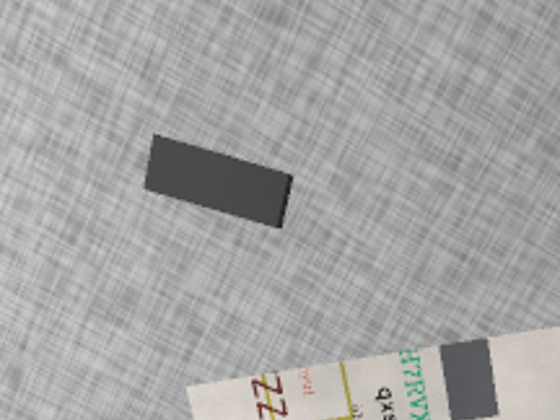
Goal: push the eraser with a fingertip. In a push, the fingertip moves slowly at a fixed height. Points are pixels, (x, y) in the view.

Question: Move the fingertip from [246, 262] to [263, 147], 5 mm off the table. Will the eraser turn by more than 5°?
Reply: Yes
